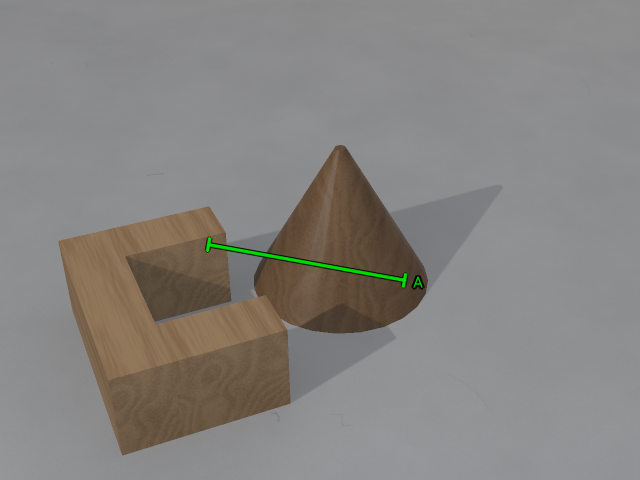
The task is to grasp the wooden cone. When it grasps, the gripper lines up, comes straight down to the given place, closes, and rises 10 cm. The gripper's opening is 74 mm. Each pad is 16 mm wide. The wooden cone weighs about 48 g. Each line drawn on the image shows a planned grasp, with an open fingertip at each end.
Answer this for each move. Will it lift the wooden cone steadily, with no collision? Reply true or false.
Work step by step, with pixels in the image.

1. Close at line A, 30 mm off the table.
Open fingertips: (208, 244) and (404, 280)
Way in: a finger hits the U-shaped piece at (215, 228).
Answer: false
